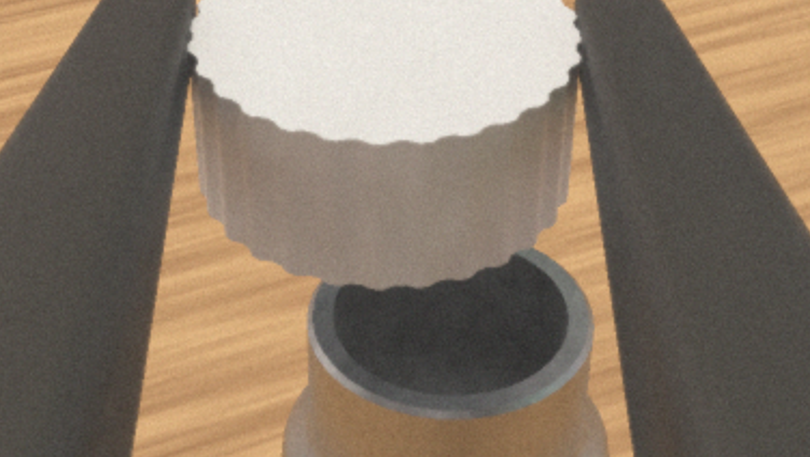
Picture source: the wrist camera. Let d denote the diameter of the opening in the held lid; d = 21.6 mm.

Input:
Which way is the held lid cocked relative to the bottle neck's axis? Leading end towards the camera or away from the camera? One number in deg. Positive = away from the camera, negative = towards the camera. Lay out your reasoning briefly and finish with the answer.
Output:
If it were straight, the held lid would be seen about 54° from end-on
It's seen about 54° from end-on
Its top leans 54 - 54 = 0°
So: 0
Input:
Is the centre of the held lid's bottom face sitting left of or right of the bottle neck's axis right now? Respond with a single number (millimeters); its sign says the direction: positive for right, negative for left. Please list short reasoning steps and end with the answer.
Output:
Leading end at [385, 169], bottle neck at [451, 313]
Gap along the axis ≈ 8.0 mm
Pushed straight on, it lands at [385, 256]
Its miss has a component of 66.8 px left
Scale that way ≈ 13.63 px/mm
Offset = 66.8 / 13.63 = 4.9 mm
So: -4.9
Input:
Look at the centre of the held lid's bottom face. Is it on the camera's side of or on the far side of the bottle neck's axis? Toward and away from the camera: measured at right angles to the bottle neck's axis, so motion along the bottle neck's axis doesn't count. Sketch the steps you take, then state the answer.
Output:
Leading end at [385, 169], bottle neck at [451, 313]
Gap along the axis ≈ 8.0 mm
Pushed straight on, it lands at [385, 256]
Its miss has a component of 55.8 px away from the camera
Scale that way ≈ 8.81 px/mm
Offset = 55.8 / 8.81 = 6.3 mm
So: far side
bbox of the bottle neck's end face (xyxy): [313, 227, 588, 410]
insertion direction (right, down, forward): [-0.04, 0.78, 0.62]
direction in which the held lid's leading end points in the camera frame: [-0.04, 0.78, 0.62]
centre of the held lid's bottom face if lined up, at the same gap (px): [454, 225]
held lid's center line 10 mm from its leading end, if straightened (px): [386, 51]
